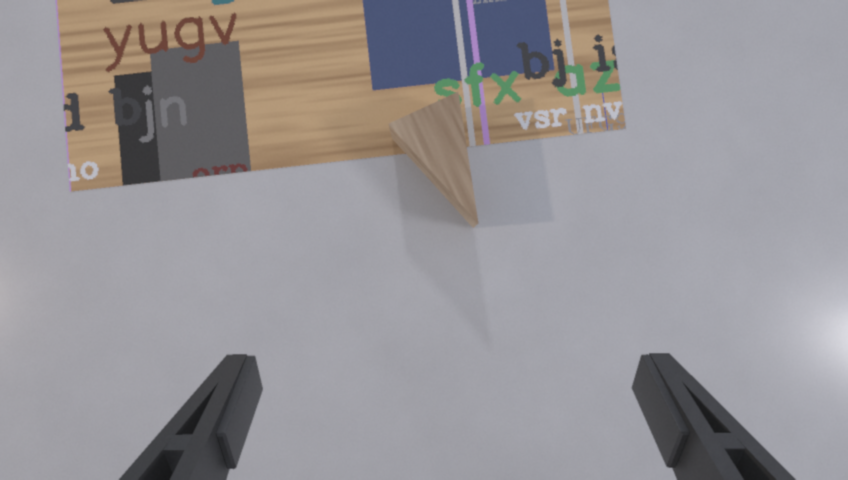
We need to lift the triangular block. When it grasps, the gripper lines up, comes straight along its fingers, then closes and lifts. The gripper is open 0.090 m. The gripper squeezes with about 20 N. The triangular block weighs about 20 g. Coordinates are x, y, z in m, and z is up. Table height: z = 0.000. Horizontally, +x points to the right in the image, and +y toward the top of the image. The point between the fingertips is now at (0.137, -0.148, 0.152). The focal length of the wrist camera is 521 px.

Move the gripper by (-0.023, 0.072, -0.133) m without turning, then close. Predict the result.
It's held firmly, and lifts cleanly.

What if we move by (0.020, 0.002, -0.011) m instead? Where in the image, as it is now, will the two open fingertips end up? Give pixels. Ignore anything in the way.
(349, 354) and (693, 353)

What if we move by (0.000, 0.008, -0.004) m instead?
(265, 336) and (628, 334)
